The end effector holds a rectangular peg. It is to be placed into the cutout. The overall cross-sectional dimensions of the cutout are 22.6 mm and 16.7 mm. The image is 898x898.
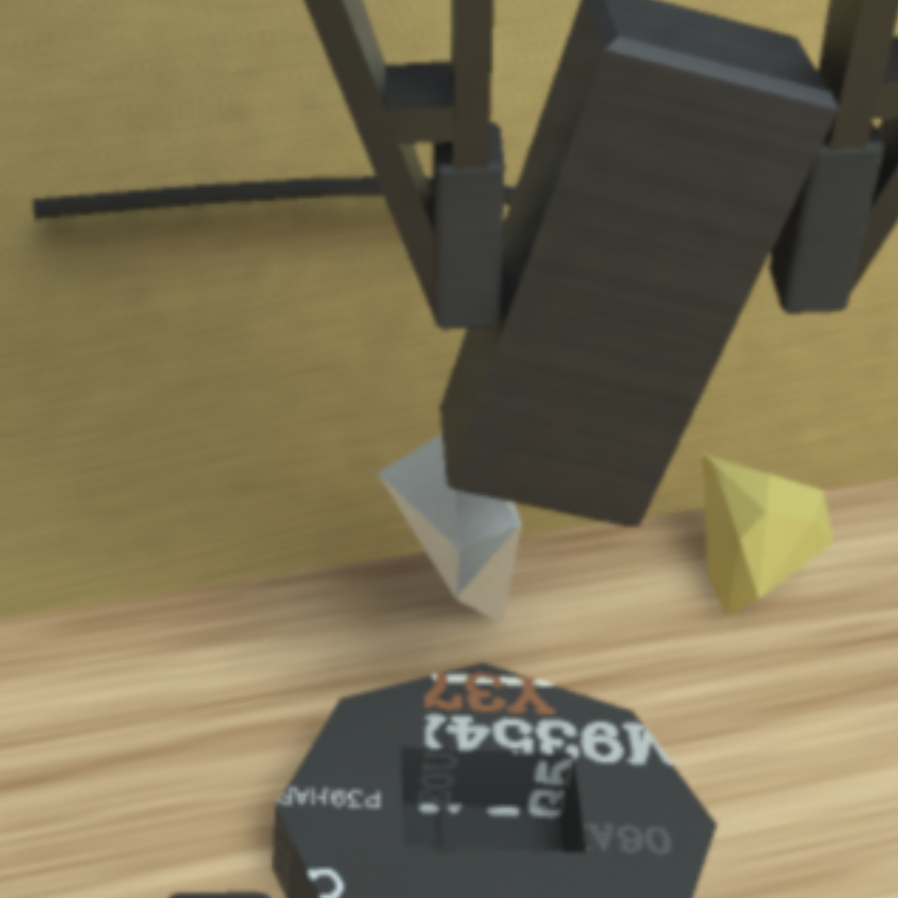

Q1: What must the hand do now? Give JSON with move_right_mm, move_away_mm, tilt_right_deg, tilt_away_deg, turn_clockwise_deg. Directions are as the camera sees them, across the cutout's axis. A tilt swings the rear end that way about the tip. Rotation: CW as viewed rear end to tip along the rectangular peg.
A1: {"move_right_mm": 2.4, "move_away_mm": -8.5, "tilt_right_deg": -10, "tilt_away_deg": -6, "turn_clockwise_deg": -1}
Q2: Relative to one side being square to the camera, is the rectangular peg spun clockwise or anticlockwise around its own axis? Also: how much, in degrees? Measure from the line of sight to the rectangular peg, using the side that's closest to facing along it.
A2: anticlockwise, 17.1°
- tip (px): (534, 472)
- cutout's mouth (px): (491, 798)
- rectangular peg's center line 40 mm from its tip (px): (680, 115)
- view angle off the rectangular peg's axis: 60.3°
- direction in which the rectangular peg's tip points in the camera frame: [-0.23, 0.70, 0.68]
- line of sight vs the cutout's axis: 42.5°
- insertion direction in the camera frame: [-0.04, 0.68, 0.73]
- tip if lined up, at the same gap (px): (547, 523)
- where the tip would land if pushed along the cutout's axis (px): (481, 747)
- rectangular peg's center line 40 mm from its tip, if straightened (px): (602, 114)
